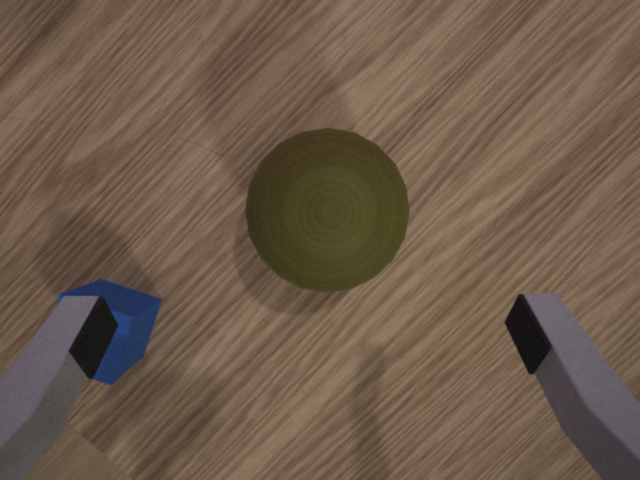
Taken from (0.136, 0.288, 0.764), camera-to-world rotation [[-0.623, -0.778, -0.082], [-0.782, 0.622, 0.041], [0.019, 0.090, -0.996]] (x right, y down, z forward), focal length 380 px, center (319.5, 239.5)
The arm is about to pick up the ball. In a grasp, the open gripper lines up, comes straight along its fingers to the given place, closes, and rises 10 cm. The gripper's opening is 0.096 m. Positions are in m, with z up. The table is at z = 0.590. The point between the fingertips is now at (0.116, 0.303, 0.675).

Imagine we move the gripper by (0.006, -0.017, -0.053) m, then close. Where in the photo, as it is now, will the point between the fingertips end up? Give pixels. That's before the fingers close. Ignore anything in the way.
(338, 232)

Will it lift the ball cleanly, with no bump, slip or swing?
Yes

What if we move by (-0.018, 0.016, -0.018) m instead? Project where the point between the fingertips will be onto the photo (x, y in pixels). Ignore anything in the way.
(309, 371)

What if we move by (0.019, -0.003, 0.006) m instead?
(269, 245)

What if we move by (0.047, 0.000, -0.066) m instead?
(240, 176)
